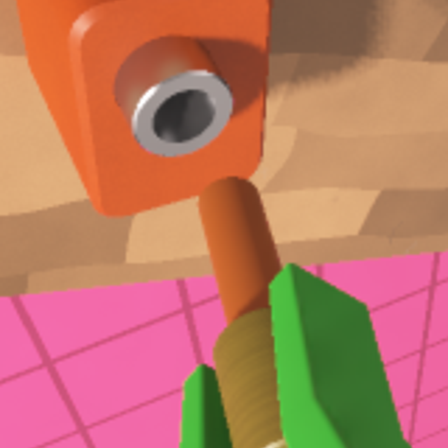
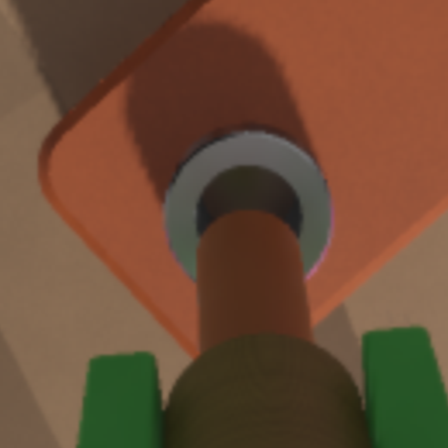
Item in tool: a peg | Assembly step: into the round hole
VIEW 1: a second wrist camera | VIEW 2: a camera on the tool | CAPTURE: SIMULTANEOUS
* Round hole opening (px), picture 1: x=184, y=117
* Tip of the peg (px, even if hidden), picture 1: x=228, y=200
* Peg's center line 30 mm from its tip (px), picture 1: x=265, y=334
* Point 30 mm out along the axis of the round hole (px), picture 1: x=254, y=244
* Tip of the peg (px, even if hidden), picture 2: x=248, y=256
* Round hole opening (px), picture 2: x=248, y=218
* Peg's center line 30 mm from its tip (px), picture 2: x=263, y=408
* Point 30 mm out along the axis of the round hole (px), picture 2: x=249, y=268
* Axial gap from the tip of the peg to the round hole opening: 20.5 mm
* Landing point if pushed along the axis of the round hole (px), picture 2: x=248, y=224
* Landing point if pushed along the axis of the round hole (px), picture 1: x=182, y=115
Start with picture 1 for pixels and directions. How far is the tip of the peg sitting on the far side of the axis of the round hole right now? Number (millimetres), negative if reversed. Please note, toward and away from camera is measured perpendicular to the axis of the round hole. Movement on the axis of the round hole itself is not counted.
-0.6
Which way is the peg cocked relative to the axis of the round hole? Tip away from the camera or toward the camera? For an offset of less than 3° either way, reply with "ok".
Away
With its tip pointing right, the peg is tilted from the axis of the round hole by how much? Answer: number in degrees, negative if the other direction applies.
9
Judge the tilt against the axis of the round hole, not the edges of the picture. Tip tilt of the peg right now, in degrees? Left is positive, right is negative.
-9°
